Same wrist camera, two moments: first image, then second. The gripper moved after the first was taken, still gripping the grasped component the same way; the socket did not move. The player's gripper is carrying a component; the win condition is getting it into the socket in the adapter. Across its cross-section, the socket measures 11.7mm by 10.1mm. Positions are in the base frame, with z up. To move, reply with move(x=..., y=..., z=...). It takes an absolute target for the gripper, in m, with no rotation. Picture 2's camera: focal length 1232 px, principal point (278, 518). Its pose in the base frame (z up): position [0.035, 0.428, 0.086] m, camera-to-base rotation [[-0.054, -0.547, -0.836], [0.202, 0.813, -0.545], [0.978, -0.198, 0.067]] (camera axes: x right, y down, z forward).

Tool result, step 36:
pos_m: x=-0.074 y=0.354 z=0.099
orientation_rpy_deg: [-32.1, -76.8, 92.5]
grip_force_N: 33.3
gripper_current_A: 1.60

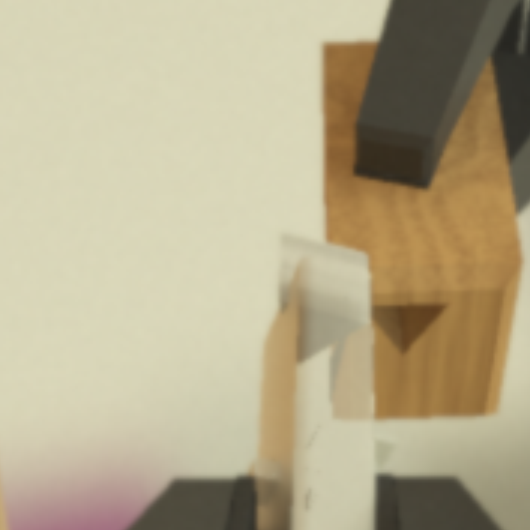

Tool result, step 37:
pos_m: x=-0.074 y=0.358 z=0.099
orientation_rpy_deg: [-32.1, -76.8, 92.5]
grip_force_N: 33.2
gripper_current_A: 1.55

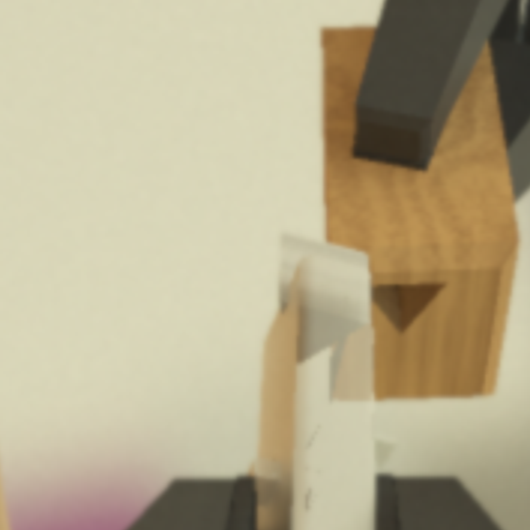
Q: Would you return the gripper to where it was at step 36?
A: move(x=-0.074, y=0.354, z=0.099)
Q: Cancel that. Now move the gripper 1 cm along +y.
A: move(x=-0.074, y=0.368, z=0.099)
